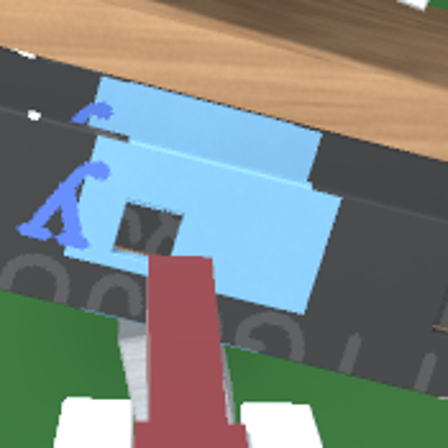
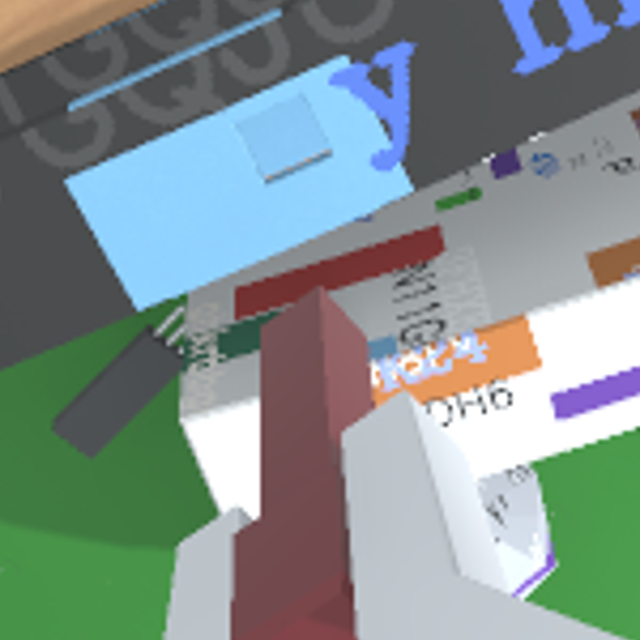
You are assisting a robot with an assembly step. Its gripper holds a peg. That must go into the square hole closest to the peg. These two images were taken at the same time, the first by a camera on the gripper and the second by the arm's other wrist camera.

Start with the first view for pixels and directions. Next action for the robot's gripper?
Roll the peg 13° clockwise, as seen from its back end. Shift the peg 3.8 mm left and 7.7 mm away from the camera. Then slide it straight in.

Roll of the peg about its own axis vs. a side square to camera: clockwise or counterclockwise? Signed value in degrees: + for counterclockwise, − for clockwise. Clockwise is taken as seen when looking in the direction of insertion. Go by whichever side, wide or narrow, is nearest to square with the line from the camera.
-5
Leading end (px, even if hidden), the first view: [179, 283]
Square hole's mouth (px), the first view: [148, 233]
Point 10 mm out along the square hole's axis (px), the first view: [149, 264]
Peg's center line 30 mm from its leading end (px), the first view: [185, 418]
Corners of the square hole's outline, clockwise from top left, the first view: [127, 199], [185, 214], [169, 267], [111, 253]
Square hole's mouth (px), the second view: [283, 139]
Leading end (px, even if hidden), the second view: [313, 330]
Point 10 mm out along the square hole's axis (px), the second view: [284, 174]
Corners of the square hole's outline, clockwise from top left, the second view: [233, 123], [300, 93], [332, 155], [266, 185]
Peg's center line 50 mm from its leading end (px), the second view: [329, 615]
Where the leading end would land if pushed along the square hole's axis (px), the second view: [305, 204]
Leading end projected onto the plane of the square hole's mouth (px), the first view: [172, 182]

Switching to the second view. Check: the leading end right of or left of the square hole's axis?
Right

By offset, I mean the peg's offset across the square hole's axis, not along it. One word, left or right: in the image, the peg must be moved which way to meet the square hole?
left
